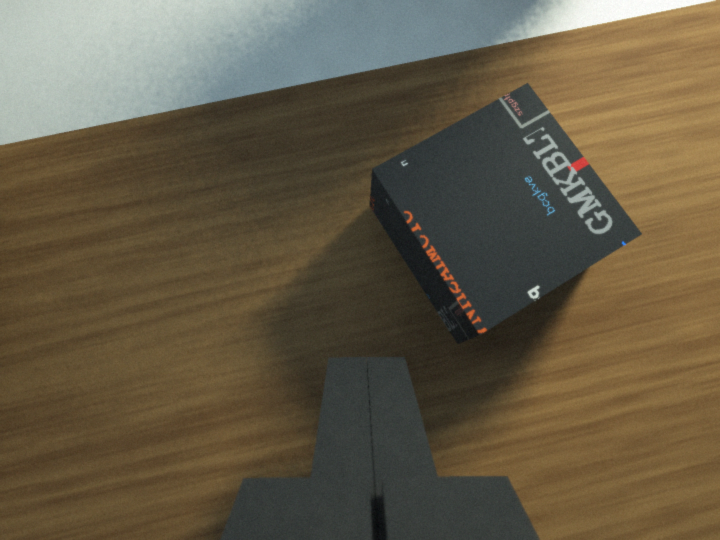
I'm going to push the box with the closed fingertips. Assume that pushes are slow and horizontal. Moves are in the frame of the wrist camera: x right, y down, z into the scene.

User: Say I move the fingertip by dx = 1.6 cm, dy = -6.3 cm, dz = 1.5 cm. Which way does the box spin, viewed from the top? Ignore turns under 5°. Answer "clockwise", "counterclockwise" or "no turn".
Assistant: clockwise

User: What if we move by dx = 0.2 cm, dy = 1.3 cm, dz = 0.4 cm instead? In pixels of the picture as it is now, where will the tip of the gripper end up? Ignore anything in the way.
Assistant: [371, 426]

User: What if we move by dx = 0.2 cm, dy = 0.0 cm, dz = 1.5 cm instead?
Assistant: [370, 381]
